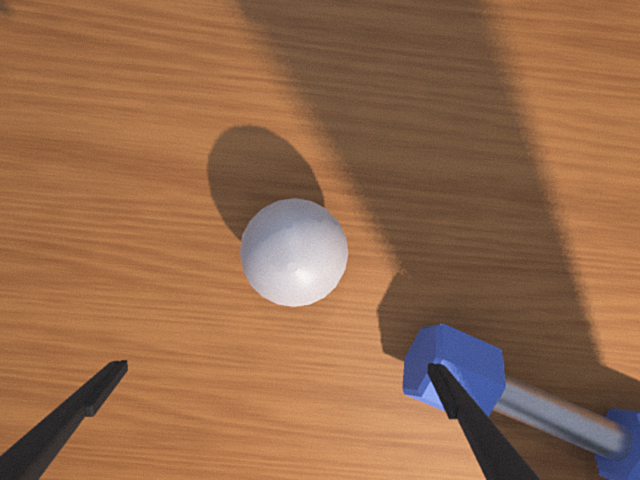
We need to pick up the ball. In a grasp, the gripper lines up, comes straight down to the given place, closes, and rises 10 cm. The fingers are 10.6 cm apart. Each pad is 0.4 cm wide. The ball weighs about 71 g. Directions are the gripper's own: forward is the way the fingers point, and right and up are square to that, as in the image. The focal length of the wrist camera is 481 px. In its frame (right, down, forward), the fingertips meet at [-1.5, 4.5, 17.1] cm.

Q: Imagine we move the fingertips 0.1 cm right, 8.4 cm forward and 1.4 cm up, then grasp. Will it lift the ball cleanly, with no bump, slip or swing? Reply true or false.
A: false
